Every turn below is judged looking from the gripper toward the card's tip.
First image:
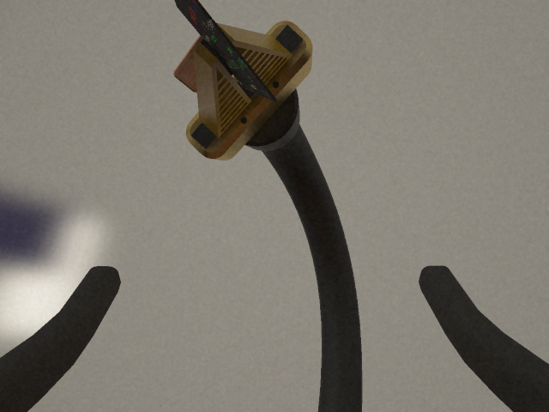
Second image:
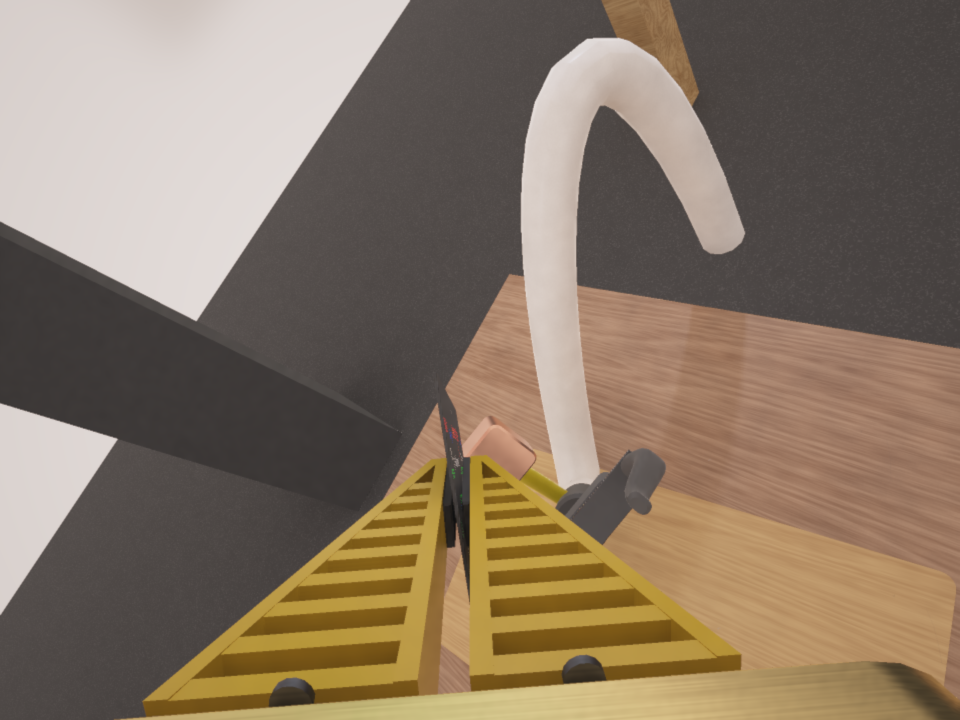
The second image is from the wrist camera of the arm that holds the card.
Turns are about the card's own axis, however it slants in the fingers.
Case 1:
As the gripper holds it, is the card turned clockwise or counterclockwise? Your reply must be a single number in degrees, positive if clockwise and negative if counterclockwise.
-6
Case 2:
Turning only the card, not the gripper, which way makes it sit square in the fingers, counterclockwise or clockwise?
clockwise
